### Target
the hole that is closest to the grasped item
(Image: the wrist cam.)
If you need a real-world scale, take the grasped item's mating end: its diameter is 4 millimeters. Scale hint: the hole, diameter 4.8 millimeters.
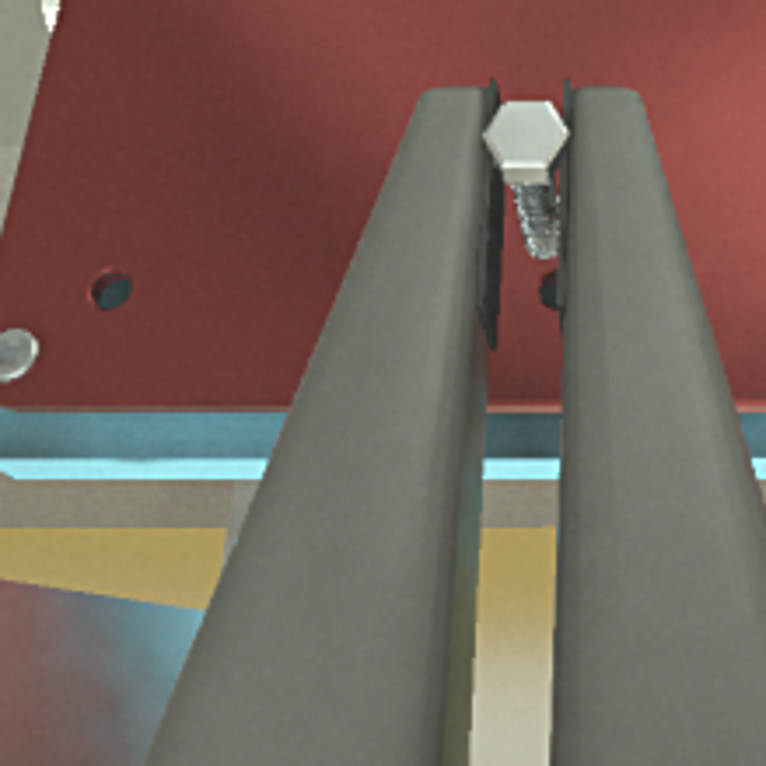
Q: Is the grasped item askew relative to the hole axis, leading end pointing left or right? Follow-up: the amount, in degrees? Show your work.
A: Leading end at (544, 240)
20 mm back along its center line: (529, 152)
If it were straight, that would be at (529, 152)
The difference has a component of 0.5 px left
At about 11.83 px/mm, that's 0.5 / 11.83 = 0.0 mm
Its back end leans asin(0.0 / 20) = 0° that way
Answer: 0 deg

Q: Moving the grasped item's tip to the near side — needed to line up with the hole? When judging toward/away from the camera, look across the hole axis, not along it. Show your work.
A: Leading end at (544, 240), hole at (558, 288)
Gap along the axis ≈ 29.7 mm
Pushed straight in, it lands at (560, 334)
Its miss has a component of 45.9 px to the near side
Scale that way ≈ 8.15 px/mm
Offset = 45.9 / 8.15 = 5.6 mm
Answer: no

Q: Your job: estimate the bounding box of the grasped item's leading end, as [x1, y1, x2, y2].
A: [523, 221, 564, 259]

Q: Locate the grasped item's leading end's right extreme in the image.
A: (564, 237)

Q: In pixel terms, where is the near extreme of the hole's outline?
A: (562, 307)
